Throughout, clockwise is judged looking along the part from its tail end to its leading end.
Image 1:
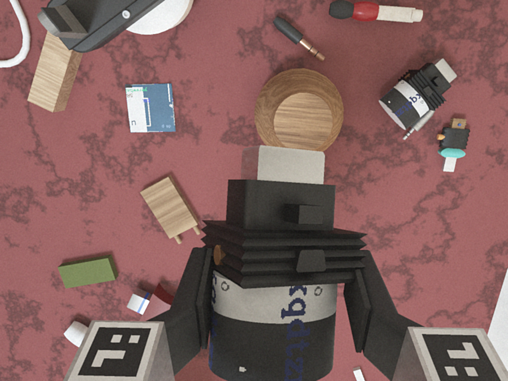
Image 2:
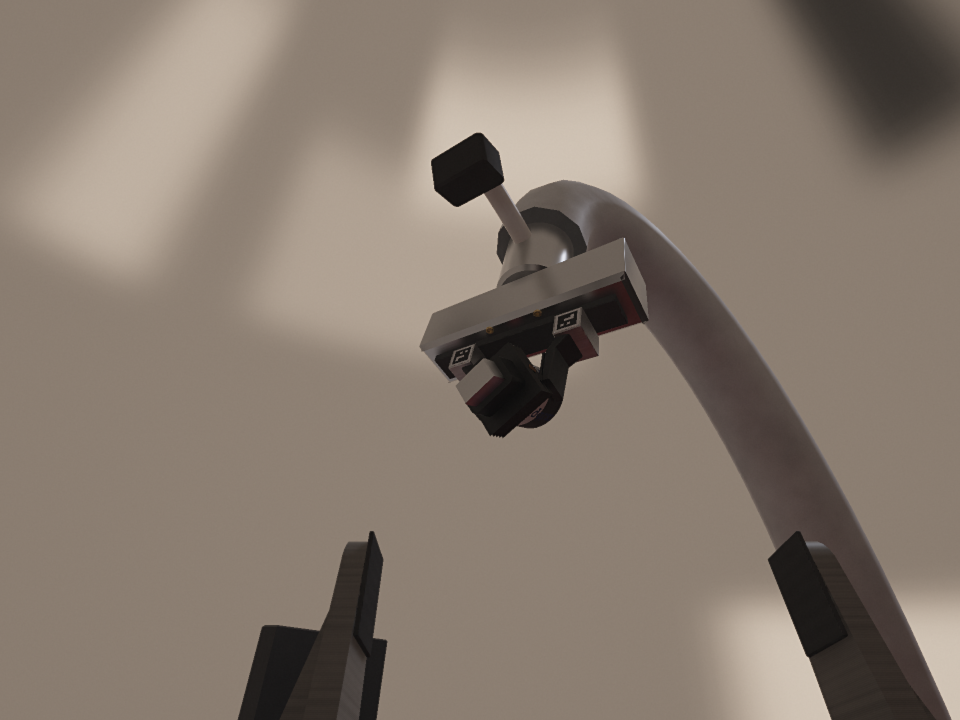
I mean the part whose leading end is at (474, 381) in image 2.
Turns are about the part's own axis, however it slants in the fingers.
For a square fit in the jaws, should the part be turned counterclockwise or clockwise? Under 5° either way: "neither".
Counterclockwise

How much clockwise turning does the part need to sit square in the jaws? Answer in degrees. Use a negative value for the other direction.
-26.0
